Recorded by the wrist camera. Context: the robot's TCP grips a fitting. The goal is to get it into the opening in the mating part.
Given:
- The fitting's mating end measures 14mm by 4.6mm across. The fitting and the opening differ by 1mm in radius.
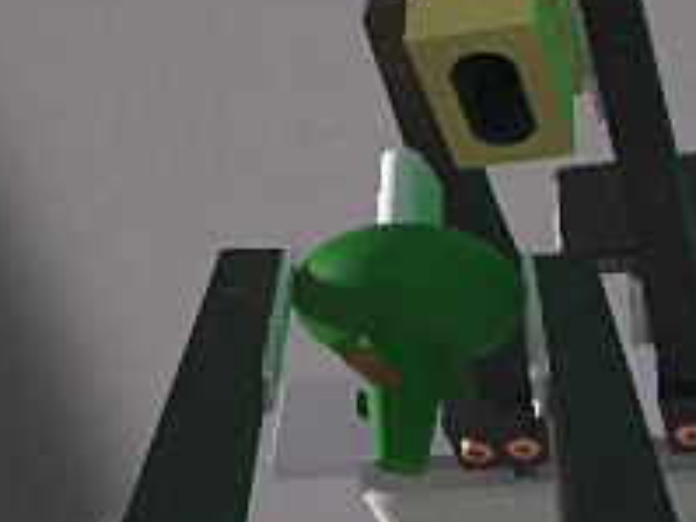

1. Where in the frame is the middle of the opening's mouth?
x=493, y=101
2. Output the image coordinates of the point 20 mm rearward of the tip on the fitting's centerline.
x=406, y=333
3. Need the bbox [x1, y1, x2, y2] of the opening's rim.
[456, 56, 529, 142]
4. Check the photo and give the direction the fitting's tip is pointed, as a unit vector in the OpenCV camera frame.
[0.03, -0.93, 0.36]
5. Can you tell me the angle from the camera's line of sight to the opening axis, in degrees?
50.3
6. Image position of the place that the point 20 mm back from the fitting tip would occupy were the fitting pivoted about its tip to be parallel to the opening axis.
x=404, y=316
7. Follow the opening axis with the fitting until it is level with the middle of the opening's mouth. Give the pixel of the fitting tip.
x=416, y=128
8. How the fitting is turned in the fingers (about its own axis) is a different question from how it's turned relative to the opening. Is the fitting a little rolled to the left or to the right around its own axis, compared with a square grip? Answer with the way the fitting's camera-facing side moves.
Left
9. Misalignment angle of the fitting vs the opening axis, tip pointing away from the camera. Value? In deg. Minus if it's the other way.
-14.2
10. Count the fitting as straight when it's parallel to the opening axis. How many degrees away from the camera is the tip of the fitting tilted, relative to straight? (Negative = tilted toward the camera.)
-14.2°
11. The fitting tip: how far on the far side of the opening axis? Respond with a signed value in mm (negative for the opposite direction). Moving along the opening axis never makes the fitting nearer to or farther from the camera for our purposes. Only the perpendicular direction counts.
6
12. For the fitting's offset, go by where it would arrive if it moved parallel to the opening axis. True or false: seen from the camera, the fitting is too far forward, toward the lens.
False
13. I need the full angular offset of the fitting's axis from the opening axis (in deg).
14.2
